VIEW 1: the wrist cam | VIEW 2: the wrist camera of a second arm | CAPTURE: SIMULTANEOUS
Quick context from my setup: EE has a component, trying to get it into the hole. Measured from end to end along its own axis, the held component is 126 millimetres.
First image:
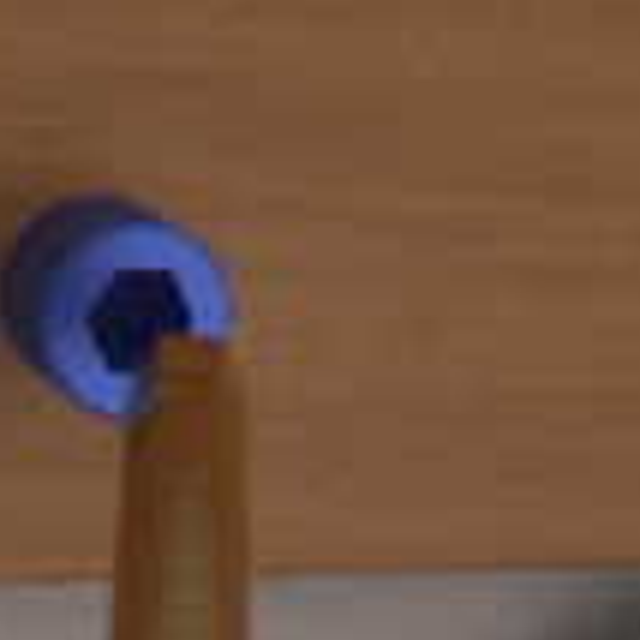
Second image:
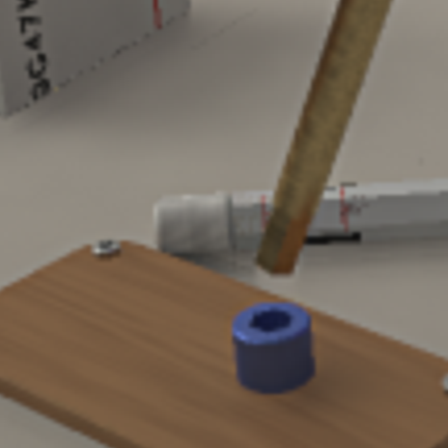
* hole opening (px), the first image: (140, 321)
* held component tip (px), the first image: (188, 383)
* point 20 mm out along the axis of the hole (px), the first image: (279, 410)
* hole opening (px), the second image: (271, 320)
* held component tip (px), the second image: (274, 264)
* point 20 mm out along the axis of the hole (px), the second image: (258, 188)
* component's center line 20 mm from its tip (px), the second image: (316, 142)
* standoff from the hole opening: 8.0 mm
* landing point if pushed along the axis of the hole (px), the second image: (278, 316)
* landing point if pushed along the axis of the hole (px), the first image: (136, 348)
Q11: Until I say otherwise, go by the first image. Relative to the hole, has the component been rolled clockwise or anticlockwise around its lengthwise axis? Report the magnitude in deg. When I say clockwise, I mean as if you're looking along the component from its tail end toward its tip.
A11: anticlockwise, 4°
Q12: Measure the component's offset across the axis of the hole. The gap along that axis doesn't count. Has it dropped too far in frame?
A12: Yes
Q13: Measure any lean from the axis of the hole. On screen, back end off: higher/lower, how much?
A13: Lower, 6°
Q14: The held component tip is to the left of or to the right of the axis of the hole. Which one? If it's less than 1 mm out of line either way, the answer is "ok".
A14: ok
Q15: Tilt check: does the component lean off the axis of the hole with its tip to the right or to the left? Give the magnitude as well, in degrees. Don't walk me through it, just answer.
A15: right, 21°
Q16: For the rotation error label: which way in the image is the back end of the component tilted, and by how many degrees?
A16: Left, 21°
